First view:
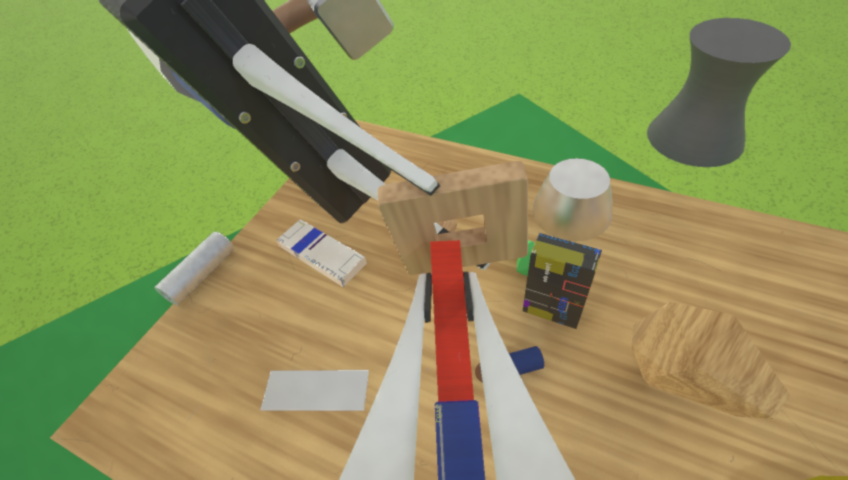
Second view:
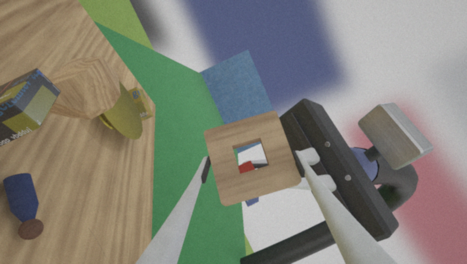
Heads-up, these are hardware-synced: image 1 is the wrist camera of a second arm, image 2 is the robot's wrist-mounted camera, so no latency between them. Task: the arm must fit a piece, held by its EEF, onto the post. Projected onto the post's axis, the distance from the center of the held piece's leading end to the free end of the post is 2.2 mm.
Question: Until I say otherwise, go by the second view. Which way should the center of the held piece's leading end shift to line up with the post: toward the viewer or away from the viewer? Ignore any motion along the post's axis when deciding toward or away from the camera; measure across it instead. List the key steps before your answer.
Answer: The second view: leading end at (250, 158), post at (246, 170)
The first view: leading end at (460, 233), post at (445, 248)
Let g be the gap along the axis, d the offset away from the second view's camera, and s the offset to the right in the second view
s ≈ 3.1 mm
In the second view it looks 6.4 mm out along the axis: 0.25 g + 0.97 d - 0.04 s = 6.4
In the first view it looks 4.3 mm out along the axis: 0.86 g + 0.15 d + 0.49 s = 4.3
Solving: g = 2.2 mm, d = 6.2 mm
So: Toward

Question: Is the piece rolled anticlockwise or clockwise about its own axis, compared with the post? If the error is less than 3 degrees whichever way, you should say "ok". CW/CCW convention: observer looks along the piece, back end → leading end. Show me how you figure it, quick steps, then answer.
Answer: Across its leading end, its midline runs from (214, 169) to (287, 147)
Matched to the post, that would run from (215, 174) to (285, 142)
So it's rolled about 8° clockwise
So: Clockwise

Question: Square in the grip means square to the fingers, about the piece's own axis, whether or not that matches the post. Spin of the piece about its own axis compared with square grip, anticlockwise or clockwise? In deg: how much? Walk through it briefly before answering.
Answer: Across its leading end, its midline runs from (214, 169) to (287, 147)
Square in the fingers, that would run from (212, 161) to (289, 155)
So it's rolled about 13° anticlockwise
So: Anticlockwise, 13 degrees

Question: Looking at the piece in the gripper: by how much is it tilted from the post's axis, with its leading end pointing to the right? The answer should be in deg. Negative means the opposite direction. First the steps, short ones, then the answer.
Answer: Leading end at (250, 158)
10 mm back along its center line: (250, 153)
If it were straight, that would be at (250, 152)
The difference has a component of 0.3 px to the left
At about 1.95 px/mm, that's 0.3 / 1.95 = 0.2 mm
Its back end leans asin(0.2 / 10) = 1° that way, so its leading end points to the right
So: 1

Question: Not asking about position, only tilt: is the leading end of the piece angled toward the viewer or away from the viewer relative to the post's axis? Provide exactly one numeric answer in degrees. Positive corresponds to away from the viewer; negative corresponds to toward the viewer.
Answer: 3

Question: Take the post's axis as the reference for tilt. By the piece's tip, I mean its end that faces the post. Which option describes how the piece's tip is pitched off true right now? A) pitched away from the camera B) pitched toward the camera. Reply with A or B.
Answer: A

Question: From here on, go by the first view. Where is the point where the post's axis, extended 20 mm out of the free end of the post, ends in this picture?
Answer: (441, 198)

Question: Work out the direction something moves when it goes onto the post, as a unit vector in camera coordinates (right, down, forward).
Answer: [0.04, 0.86, -0.51]

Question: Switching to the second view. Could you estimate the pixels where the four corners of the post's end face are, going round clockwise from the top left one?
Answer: (235, 166), (250, 160), (257, 174), (242, 181)

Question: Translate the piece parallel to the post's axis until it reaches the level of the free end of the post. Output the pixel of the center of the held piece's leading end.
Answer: (250, 159)

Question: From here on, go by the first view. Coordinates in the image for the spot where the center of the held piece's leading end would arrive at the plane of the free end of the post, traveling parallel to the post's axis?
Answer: (460, 239)

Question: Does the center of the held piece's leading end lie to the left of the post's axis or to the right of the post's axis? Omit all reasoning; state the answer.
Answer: Right

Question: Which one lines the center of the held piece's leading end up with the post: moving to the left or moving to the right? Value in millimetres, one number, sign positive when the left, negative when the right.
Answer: 5.1
